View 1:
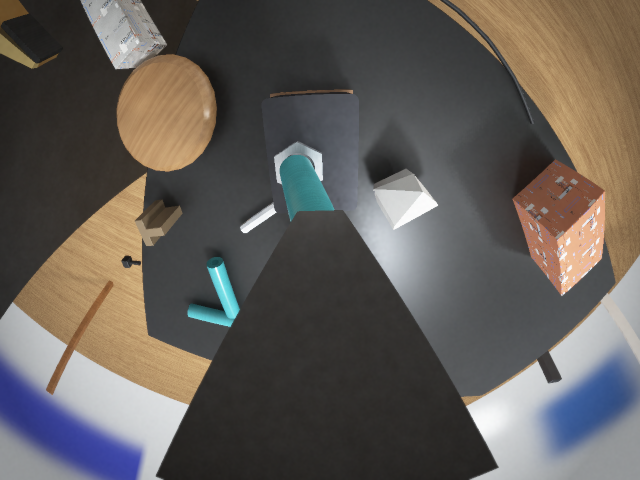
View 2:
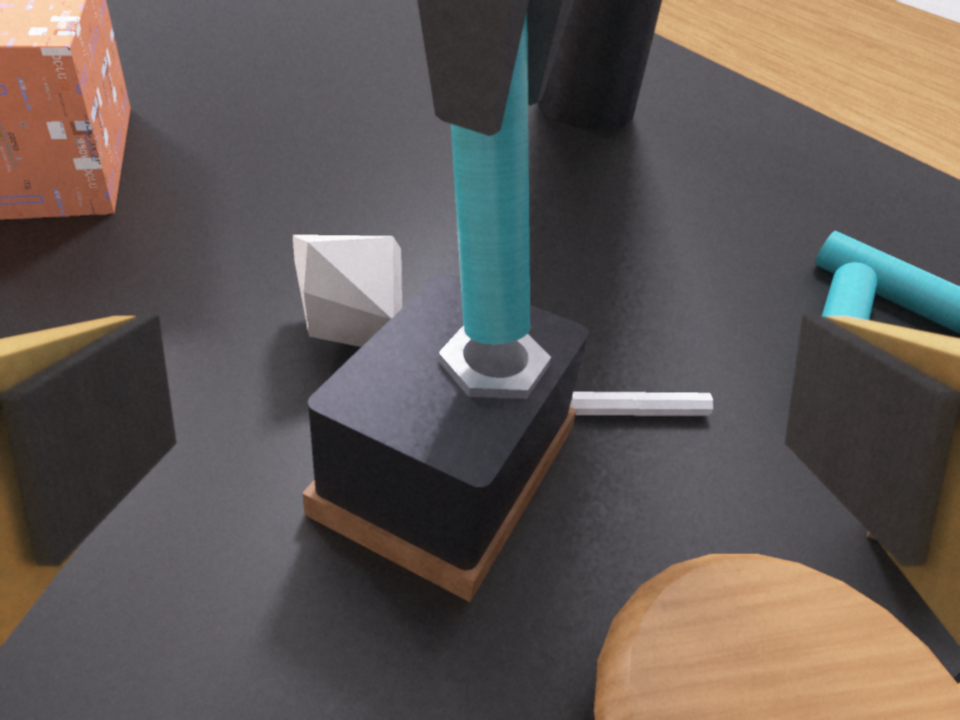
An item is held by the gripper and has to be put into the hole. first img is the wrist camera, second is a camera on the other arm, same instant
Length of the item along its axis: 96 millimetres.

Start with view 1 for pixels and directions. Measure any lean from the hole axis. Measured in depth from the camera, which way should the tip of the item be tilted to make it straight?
Away from the camera

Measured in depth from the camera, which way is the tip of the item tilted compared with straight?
Toward the camera

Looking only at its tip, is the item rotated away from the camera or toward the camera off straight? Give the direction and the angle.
Toward the camera, 3°

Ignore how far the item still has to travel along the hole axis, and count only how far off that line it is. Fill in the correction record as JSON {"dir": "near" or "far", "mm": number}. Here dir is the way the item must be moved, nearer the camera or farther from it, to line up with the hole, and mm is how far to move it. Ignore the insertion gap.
{"dir": "far", "mm": 3.5}

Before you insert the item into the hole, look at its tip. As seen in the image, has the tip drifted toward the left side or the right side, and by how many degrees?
The left side, 14 degrees

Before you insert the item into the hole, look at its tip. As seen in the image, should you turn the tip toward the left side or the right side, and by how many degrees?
The right side, 14 degrees

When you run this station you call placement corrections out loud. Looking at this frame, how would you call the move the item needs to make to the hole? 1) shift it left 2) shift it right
2
